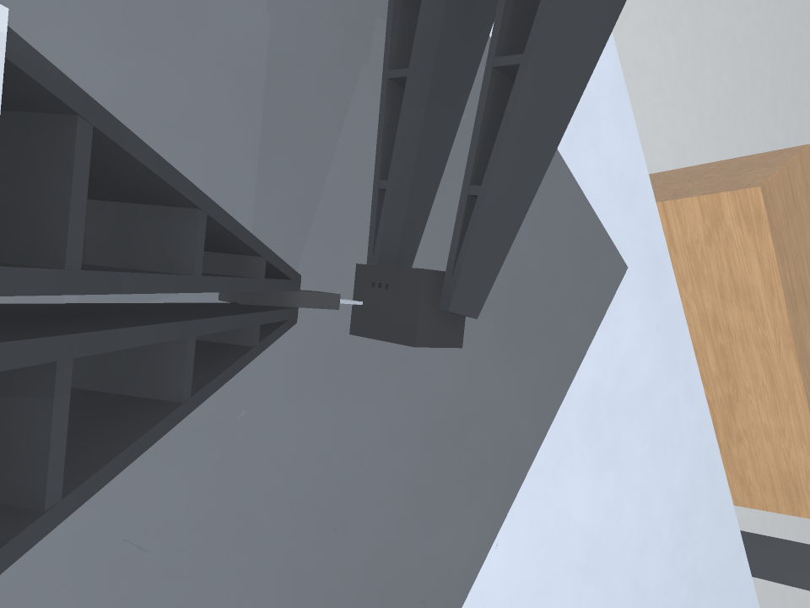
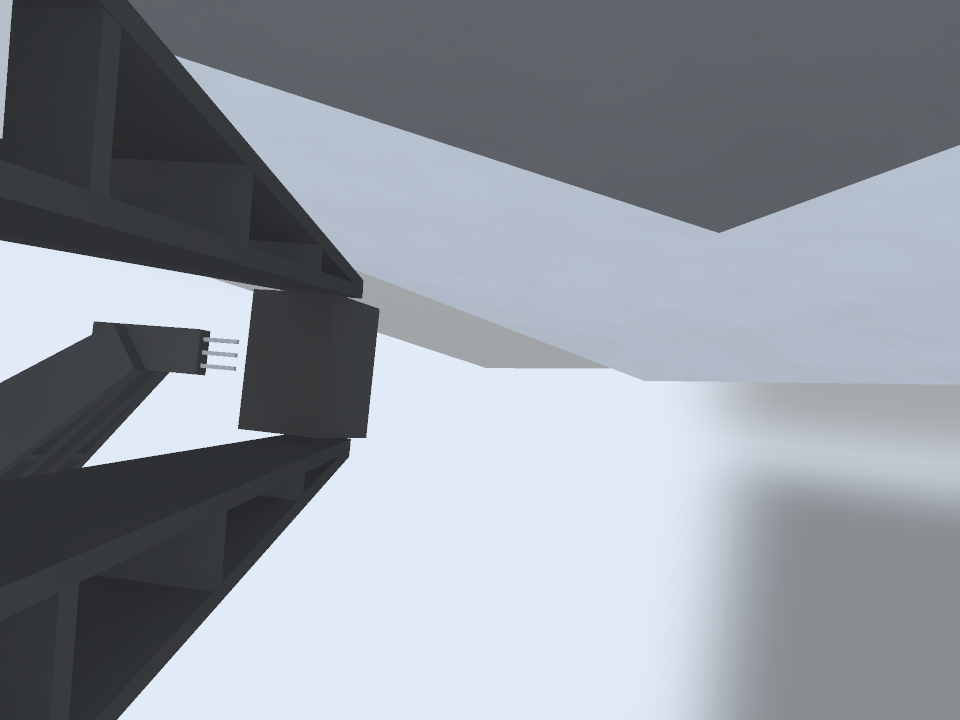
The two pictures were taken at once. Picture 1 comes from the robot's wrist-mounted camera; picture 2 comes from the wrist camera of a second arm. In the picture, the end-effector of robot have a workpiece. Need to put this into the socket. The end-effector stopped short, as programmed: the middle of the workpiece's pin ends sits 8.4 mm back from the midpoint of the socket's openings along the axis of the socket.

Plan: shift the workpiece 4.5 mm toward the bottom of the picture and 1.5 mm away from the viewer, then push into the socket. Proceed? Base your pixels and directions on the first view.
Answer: No. That move goes the wrong way. Move the workpiece 4.5 mm toward the top of the picture and 1.5 mm away from the viewer. Then slide it straight in.
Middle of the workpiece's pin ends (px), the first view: (354, 302)
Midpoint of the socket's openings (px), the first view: (379, 285)
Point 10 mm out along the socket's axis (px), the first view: (347, 282)
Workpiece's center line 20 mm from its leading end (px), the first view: (282, 297)
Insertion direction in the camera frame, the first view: [0.73, 0.05, 0.68]
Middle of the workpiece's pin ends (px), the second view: (236, 355)
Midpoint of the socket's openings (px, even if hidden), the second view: (262, 347)
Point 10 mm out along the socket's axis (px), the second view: (215, 344)
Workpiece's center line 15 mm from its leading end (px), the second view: (170, 349)
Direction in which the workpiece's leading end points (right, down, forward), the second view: [0.95, 0.07, -0.31]
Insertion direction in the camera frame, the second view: [0.95, 0.07, -0.31]
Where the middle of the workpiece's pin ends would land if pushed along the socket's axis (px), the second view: (274, 358)
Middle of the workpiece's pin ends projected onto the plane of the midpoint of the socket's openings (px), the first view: (381, 304)
